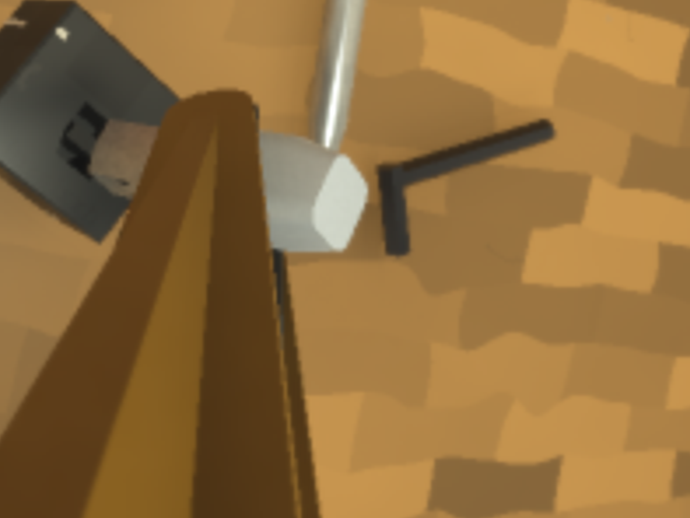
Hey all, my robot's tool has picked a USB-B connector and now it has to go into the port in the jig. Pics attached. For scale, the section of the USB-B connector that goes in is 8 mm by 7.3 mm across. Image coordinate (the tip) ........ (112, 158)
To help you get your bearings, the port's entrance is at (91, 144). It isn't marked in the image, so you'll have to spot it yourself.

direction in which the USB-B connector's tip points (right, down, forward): [-0.80, -0.13, 0.58]
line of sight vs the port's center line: 23.4 degrees
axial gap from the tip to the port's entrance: 0.3 cm
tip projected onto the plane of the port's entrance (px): (103, 155)
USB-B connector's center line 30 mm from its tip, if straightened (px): (225, 200)
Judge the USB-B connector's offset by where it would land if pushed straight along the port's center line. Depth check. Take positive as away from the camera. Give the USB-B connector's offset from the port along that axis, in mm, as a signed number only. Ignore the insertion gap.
+2
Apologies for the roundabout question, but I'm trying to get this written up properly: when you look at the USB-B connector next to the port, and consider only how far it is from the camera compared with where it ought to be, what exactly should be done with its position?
Move it closer to the camera
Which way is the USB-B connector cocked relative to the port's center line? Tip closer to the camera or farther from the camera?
closer
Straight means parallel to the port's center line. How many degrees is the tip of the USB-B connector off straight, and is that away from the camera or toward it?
20.5°, toward the camera
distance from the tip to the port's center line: 0.2 cm
